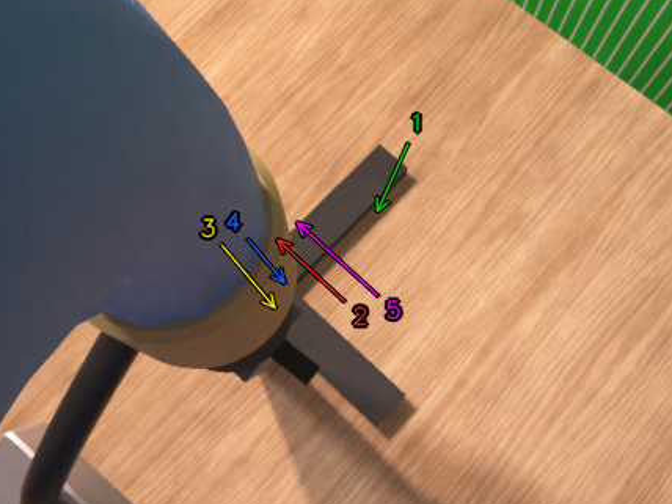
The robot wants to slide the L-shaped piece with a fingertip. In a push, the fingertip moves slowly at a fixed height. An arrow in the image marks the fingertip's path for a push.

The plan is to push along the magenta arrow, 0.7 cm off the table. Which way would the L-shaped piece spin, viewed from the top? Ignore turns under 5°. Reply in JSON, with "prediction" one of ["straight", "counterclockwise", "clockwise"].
{"prediction": "counterclockwise"}
